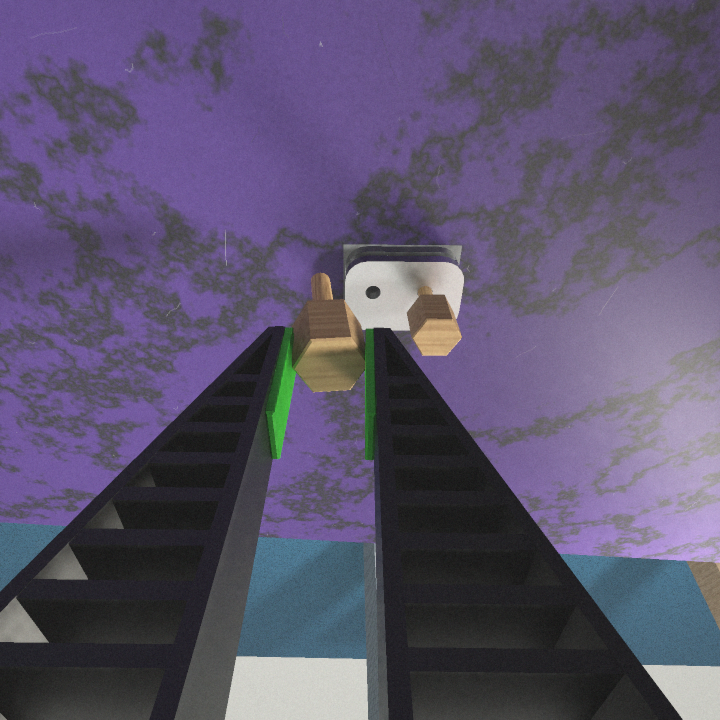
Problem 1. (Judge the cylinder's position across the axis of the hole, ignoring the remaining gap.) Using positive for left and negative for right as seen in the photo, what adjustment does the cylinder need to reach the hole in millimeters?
-18.5 mm
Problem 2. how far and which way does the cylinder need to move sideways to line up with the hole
18.5 mm right
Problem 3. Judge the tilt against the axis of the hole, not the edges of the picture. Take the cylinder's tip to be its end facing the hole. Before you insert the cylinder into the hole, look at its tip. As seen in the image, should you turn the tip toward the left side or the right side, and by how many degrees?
The right side, 6 degrees
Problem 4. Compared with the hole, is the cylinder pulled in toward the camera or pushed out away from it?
Pulled in
